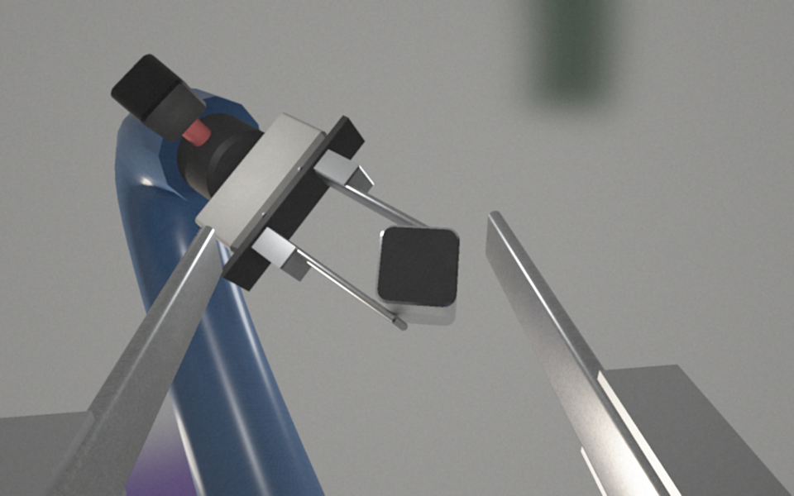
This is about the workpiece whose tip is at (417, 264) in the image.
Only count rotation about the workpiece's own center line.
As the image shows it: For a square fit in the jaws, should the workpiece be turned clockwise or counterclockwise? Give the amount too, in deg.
31° clockwise
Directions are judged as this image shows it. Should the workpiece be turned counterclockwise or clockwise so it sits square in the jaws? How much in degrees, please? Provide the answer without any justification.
31° clockwise
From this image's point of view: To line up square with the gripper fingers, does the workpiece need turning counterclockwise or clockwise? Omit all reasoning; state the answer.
clockwise
